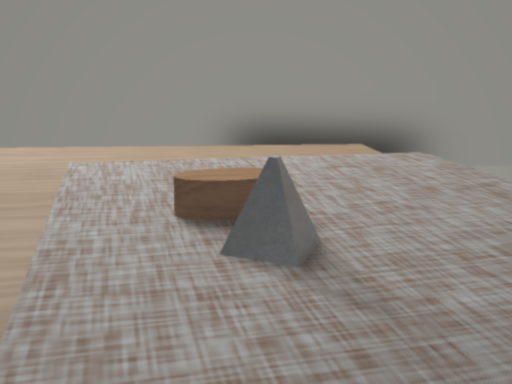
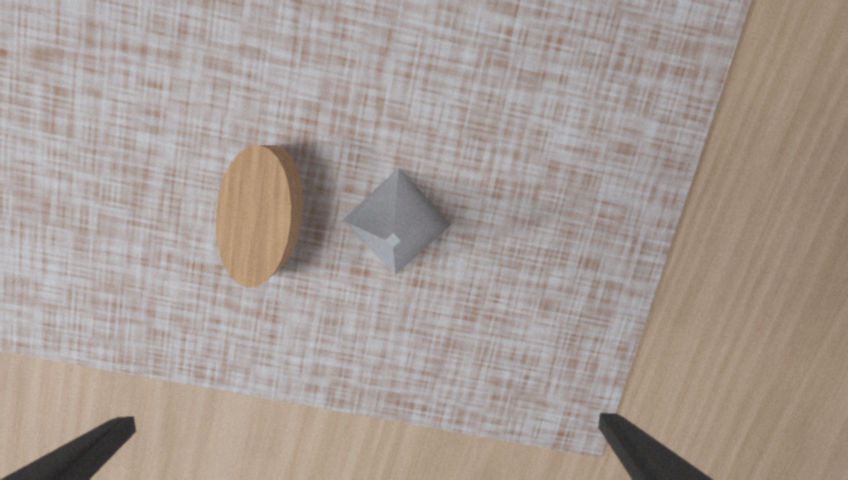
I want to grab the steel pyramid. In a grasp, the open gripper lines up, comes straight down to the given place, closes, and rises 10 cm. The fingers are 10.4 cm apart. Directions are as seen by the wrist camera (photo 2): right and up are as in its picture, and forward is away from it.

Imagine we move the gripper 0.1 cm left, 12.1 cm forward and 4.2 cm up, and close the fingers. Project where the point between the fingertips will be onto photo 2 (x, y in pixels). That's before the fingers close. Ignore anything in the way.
(397, 238)

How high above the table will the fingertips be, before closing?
2.8 cm

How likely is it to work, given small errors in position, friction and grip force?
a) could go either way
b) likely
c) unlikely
a

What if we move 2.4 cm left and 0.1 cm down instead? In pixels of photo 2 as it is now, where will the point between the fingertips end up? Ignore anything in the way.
(264, 425)

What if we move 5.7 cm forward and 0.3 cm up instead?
(389, 348)

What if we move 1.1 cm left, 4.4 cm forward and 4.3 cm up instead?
(350, 234)

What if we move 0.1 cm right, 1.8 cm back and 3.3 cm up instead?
(365, 284)

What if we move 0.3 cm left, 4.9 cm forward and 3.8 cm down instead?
(377, 475)
